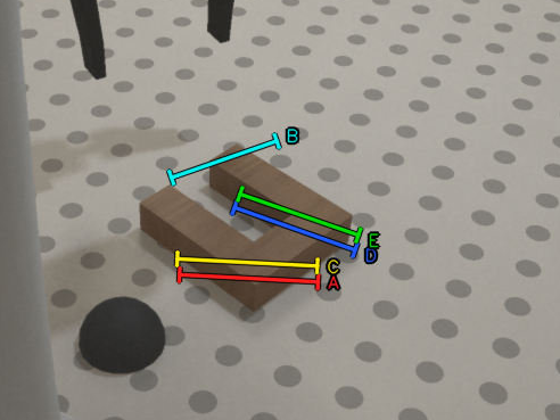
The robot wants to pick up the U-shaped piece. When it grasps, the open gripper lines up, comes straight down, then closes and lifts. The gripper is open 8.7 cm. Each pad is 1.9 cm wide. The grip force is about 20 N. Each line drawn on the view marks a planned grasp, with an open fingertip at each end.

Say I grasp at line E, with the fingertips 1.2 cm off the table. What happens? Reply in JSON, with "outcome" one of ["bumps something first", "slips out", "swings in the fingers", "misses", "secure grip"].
{"outcome": "bumps something first"}
